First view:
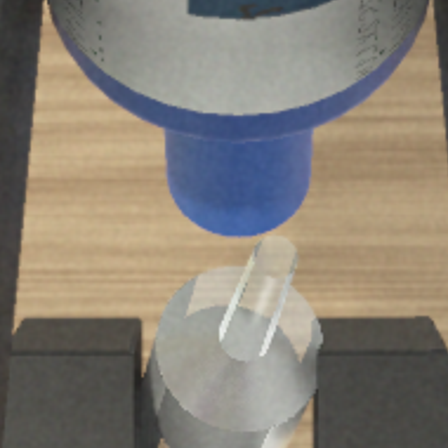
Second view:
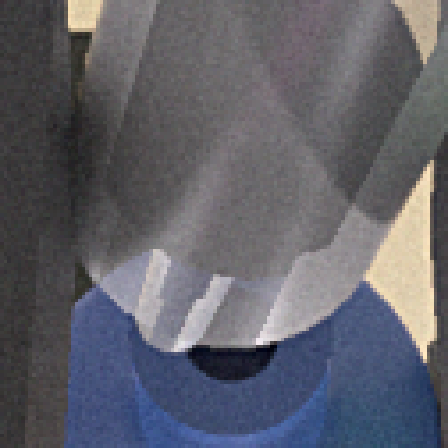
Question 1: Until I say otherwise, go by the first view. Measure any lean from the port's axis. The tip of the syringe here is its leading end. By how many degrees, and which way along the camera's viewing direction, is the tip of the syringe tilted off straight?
4° toward the camera
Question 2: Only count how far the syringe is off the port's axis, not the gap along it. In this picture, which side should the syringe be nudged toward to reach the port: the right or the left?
It should be nudged toward the left.
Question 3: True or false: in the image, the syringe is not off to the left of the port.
True
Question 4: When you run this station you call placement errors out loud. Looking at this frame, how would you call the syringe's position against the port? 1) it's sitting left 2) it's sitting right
2
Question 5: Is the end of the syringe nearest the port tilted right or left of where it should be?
right
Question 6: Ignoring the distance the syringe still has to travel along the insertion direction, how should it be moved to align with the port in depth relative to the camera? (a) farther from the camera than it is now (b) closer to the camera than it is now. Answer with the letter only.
a
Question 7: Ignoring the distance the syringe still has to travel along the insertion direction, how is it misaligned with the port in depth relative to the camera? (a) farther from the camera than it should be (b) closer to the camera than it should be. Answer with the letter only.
b
